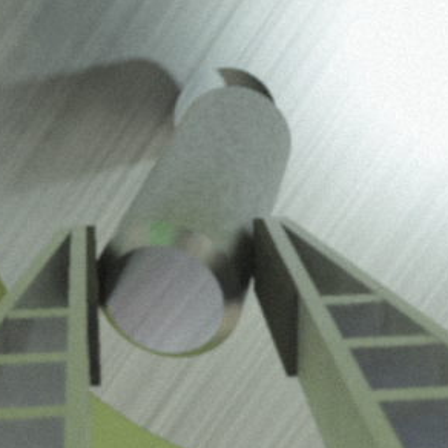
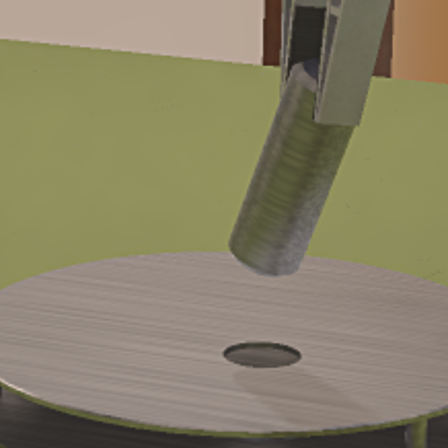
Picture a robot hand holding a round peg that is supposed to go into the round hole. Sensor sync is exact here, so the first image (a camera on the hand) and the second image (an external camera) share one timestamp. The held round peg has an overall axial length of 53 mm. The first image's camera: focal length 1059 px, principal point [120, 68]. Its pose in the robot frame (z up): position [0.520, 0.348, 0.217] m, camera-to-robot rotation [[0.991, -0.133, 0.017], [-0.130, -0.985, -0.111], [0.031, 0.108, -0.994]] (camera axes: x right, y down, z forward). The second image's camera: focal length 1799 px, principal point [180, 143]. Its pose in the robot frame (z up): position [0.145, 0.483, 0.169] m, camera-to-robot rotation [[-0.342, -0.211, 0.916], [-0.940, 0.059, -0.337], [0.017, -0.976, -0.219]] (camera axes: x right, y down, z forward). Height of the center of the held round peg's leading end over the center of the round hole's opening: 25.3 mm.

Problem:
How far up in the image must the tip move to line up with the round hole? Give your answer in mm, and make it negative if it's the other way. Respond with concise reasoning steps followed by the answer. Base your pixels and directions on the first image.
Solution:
Tip at [236, 135], round hole at [226, 119]
Gap along the axis ≈ 25.3 mm
Pushed straight in, it lands at [218, 112]
Its miss has a component of 6.2 px up in the image
Scale that way ≈ 5.19 px/mm
Offset = 6.2 / 5.19 = 1.2 mm
So: -1.2

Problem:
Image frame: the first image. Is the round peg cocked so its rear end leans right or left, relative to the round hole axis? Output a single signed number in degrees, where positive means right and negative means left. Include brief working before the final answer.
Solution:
Tip at [236, 135]
50 mm back along its center line: [169, 286]
If it were straight, that would be at [295, 206]
The difference has a component of 121.2 px left
At about 8.17 px/mm, that's 121.2 / 8.17 = 14.8 mm
Its rear end leans asin(14.8 / 50) = 17° that way, so its tip points right
So: -17

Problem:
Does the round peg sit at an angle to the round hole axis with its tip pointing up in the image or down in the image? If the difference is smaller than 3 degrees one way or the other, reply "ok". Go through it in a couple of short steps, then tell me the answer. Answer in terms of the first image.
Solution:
Tip at [236, 135]
50 mm back along its center line: [169, 286]
If it were straight, that would be at [295, 206]
The difference has a component of 87.1 px down in the image
At about 8.0 px/mm, that's 87.1 / 8.0 = 10.9 mm
Its rear end leans asin(10.9 / 50) = 13° that way, so its tip points up in the image
So: Up

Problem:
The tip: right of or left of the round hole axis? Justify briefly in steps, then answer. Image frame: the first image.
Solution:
Tip at [236, 135], round hole at [226, 119]
Gap along the axis ≈ 25.3 mm
Pushed straight in, it lands at [218, 112]
Its miss has a component of 8.0 px left
Scale that way ≈ 5.22 px/mm
Offset = 8.0 / 5.22 = 1.5 mm
So: Left
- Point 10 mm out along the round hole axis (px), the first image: [233, 127]
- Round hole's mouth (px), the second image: [262, 354]
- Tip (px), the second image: [261, 260]
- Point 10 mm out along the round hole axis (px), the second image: [263, 316]
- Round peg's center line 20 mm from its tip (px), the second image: [287, 192]
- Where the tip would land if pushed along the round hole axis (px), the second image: [259, 356]

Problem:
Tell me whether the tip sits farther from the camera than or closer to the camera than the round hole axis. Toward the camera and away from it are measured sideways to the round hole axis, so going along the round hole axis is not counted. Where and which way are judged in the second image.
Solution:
Closer

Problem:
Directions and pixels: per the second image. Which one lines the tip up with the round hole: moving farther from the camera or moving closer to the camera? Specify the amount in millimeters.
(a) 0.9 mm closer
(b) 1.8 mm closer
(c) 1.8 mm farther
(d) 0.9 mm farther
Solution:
c
